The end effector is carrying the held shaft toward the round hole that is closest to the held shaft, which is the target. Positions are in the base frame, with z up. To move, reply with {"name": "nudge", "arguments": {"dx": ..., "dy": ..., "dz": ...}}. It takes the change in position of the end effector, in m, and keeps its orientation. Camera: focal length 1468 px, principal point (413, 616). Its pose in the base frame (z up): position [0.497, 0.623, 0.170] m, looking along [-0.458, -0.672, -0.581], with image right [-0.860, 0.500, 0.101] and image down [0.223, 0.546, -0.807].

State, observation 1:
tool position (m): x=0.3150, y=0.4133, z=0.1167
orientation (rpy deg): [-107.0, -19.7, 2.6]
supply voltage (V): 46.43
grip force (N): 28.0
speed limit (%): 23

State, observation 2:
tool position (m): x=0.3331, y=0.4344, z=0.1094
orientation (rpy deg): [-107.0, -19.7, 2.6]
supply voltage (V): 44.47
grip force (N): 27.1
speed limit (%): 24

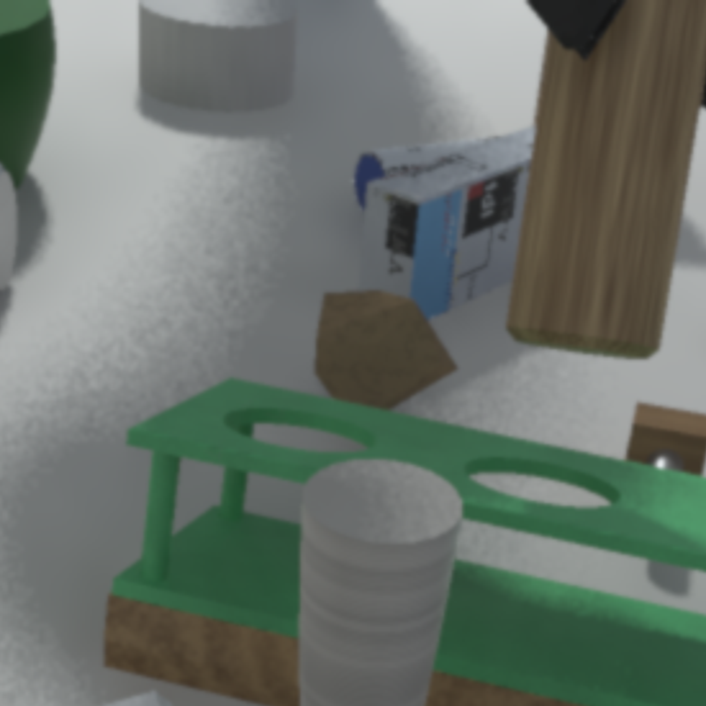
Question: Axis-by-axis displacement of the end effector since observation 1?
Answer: x=0.0181, y=0.0211, z=-0.0073
